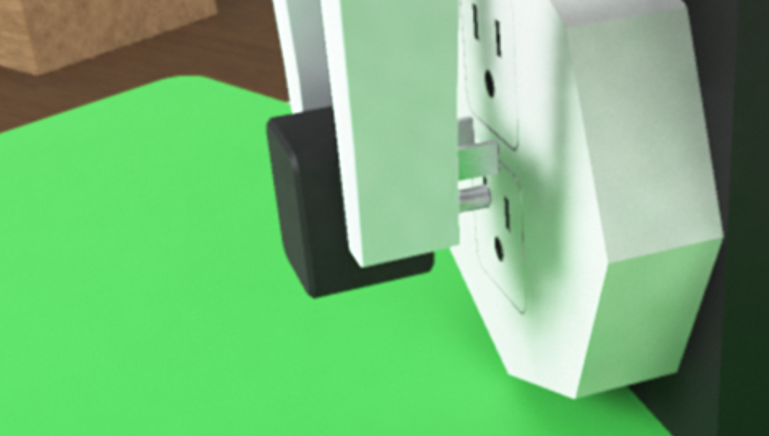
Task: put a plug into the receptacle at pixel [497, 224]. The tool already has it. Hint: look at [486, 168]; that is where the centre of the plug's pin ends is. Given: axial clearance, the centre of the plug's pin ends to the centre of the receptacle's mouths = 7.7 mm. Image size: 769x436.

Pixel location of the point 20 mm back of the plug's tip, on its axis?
[389, 188]
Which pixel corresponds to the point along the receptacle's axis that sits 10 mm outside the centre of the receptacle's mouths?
[453, 234]
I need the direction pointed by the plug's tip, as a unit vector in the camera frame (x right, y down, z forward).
[0.93, -0.23, 0.29]
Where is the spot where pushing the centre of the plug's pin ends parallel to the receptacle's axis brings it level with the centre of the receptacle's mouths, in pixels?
[523, 160]
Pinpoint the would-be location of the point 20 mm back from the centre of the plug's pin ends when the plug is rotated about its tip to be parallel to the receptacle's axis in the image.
[388, 187]
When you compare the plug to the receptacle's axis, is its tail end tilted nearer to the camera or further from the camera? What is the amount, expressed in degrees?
1 degree nearer
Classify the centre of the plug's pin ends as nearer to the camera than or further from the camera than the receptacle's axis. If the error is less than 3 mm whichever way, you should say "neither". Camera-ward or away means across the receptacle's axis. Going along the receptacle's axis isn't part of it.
nearer
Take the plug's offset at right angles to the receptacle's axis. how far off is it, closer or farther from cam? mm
closer, 24.4 mm
